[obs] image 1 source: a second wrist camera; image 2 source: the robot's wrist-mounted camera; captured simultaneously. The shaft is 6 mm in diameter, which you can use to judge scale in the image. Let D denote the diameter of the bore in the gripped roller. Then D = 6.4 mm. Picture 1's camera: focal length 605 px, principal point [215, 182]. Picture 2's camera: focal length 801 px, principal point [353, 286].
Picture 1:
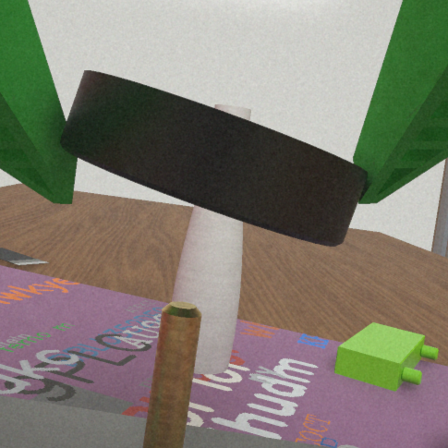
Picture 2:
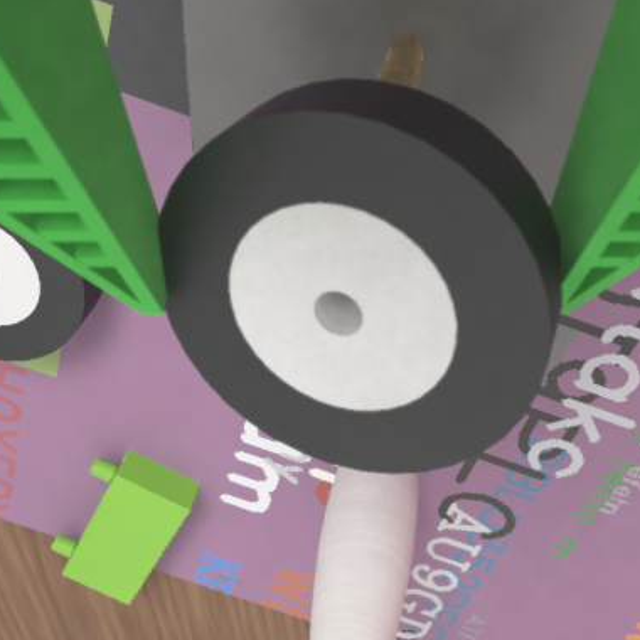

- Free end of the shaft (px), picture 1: [183, 305]
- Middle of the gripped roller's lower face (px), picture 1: [200, 194]
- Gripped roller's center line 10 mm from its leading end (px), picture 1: [220, 140]
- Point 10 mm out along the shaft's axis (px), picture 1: [192, 238]
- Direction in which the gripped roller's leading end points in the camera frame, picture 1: [-0.34, 0.94, 0.04]
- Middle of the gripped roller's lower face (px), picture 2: [372, 263]
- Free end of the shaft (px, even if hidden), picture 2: [387, 112]
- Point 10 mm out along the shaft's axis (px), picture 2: [379, 138]
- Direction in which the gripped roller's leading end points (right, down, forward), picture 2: [0.34, -0.49, 0.80]
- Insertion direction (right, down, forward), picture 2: [0.14, -0.52, 0.84]
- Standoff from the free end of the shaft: 15.6 mm
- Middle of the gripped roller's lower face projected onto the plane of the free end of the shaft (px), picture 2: [384, 212]
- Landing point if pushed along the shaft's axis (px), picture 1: [188, 283]
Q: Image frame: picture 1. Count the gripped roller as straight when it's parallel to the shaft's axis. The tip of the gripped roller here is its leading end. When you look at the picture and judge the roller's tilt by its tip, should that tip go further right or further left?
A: The tip should go further right.
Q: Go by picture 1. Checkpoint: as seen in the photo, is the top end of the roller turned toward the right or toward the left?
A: right
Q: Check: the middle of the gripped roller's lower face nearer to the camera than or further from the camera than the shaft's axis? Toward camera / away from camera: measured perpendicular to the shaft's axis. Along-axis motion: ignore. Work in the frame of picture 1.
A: Further
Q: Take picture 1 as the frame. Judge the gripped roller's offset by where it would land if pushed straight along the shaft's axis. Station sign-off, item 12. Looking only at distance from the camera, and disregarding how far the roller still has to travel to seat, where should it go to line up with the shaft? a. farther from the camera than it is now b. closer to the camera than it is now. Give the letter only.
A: b
